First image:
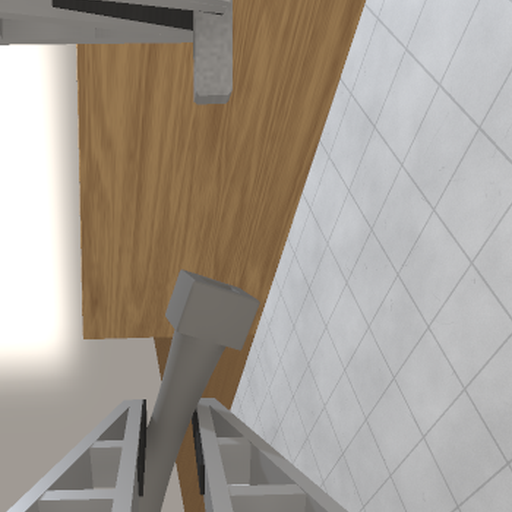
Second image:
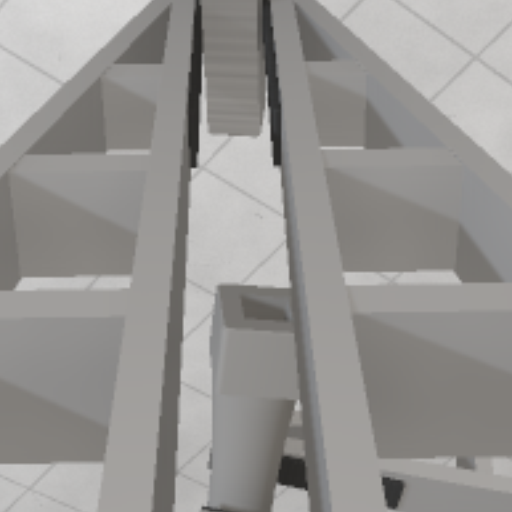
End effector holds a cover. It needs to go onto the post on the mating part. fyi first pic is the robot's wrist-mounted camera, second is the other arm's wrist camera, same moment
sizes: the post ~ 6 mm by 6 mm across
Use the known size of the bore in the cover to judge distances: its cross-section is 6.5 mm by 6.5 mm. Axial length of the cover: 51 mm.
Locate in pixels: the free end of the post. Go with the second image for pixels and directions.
[237, 122]
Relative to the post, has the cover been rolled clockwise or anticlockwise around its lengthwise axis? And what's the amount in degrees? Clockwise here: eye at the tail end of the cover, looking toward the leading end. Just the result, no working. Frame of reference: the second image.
clockwise, 11°
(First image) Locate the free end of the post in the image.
[212, 99]
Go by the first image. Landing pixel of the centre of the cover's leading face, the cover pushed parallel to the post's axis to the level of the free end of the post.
[218, 94]
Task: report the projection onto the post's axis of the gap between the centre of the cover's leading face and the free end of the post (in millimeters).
30.7 mm
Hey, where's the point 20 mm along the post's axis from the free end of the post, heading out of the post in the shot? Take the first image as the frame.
[213, 223]
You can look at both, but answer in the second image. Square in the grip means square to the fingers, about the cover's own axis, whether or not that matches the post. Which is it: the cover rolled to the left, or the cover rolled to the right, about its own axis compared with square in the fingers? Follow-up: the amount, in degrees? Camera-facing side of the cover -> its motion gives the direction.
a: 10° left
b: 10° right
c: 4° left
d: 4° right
b
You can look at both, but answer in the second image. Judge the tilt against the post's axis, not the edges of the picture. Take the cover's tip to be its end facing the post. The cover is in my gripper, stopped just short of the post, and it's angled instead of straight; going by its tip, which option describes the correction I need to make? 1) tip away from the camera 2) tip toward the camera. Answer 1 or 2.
2
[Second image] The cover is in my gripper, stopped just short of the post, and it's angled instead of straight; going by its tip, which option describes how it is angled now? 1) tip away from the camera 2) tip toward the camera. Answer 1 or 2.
1
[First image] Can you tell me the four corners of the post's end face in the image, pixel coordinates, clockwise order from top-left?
[199, 95], [228, 94], [225, 103], [197, 104]
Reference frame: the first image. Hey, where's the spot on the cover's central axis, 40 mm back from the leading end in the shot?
[149, 475]
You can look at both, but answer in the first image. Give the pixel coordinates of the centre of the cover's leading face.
[219, 284]
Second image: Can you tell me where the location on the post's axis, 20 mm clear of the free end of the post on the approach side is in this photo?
[242, 249]
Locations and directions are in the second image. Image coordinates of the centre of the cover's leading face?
[266, 307]
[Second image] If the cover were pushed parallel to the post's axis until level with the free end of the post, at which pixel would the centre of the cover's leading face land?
[261, 120]
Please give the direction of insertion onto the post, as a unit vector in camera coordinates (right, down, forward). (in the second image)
[-0.04, -0.87, -0.49]
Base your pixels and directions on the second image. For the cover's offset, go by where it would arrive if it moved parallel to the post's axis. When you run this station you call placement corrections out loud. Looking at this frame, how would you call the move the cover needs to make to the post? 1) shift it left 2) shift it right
1
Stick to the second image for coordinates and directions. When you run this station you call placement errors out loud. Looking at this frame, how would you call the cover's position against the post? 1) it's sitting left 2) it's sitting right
2
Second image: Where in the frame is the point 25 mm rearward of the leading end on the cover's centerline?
[243, 476]
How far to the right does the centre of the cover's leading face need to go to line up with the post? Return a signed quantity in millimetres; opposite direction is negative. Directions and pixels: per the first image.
-0.9
